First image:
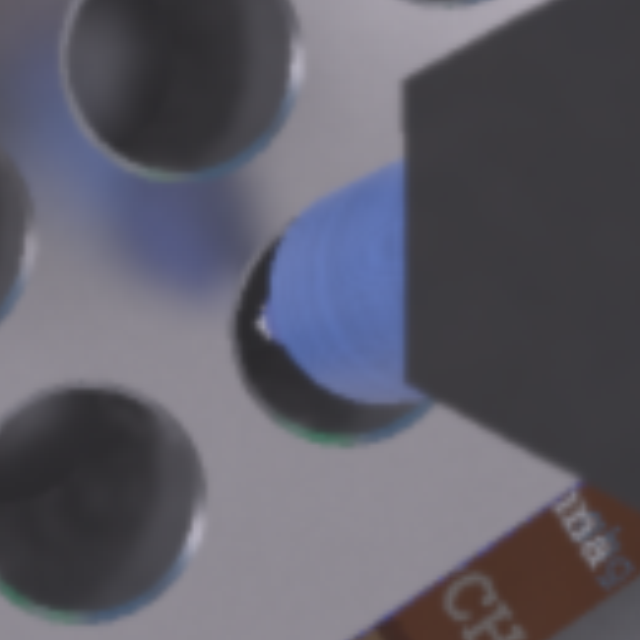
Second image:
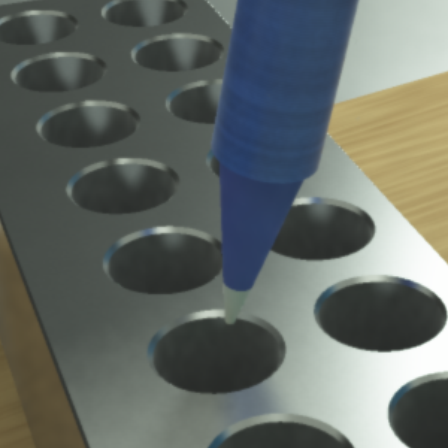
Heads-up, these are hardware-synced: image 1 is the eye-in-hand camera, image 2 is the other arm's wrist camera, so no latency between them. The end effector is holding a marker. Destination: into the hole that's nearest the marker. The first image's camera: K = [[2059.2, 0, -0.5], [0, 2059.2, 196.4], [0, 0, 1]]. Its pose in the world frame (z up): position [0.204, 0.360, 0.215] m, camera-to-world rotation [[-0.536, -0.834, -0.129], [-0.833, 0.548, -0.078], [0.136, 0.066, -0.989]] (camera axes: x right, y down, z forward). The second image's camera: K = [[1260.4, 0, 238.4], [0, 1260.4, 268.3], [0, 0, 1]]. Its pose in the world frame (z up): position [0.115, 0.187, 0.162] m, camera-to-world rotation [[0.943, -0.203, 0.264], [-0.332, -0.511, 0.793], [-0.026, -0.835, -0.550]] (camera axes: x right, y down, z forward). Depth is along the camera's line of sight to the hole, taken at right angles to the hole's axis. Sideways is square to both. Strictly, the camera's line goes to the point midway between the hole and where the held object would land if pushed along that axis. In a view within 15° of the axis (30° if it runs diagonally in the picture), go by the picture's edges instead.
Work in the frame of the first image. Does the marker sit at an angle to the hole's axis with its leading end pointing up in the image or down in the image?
down
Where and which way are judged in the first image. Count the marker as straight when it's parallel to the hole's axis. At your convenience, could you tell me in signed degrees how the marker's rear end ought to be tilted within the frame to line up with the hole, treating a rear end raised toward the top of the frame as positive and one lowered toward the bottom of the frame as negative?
-10°
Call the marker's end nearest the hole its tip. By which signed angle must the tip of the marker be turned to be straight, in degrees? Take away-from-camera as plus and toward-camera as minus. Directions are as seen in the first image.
-5°
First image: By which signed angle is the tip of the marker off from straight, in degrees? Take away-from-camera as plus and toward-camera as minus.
+5°
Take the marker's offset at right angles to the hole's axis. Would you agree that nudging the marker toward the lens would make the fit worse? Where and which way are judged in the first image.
Yes
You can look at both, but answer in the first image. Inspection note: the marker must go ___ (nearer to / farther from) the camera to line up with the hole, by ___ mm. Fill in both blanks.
Farther from, 7 mm
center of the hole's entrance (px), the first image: [349, 325]
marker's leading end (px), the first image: [267, 324]
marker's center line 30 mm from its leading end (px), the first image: [380, 291]
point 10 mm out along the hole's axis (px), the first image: [387, 342]
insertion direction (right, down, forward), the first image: [-0.14, -0.07, 0.99]
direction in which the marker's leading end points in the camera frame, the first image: [-0.13, 0.13, 0.98]
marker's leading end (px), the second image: [229, 321]
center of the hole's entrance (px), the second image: [216, 349]
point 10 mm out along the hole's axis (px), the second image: [214, 293]
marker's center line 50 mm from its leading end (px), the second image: [294, 17]
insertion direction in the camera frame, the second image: [0.03, 0.83, 0.55]
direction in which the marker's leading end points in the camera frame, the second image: [-0.17, 0.80, 0.58]
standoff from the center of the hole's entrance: 0 mm
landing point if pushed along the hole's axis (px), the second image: [229, 322]
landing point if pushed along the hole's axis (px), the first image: [266, 323]
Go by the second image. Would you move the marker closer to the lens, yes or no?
Yes
